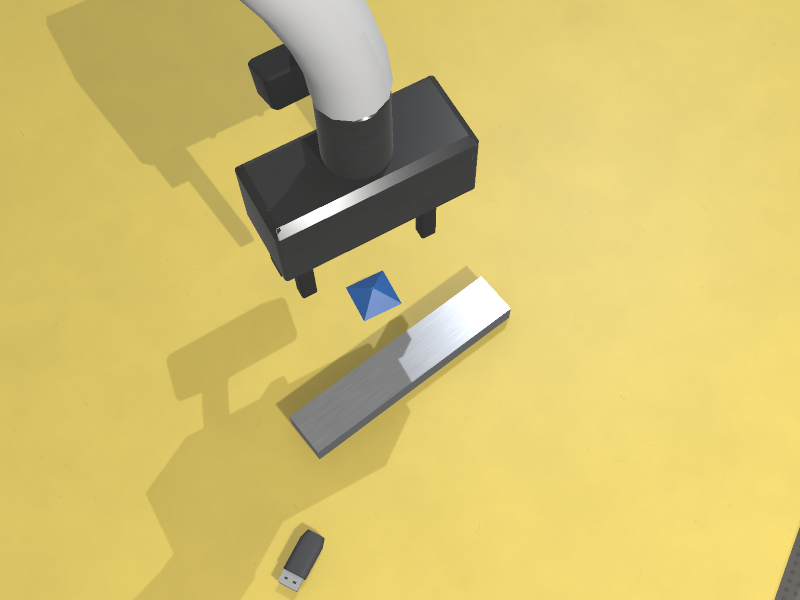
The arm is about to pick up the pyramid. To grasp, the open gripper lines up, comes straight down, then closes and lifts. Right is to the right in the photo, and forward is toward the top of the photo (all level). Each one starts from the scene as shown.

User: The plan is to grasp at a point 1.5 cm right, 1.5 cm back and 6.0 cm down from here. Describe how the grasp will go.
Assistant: The fingers miss it, and close on air.

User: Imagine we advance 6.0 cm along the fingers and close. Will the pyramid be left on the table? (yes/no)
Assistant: yes

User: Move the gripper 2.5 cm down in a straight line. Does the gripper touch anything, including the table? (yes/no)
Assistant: no

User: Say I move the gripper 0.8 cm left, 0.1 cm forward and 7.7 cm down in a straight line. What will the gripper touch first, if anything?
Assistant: The table

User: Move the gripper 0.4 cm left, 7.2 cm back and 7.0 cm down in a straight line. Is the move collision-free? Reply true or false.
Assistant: false
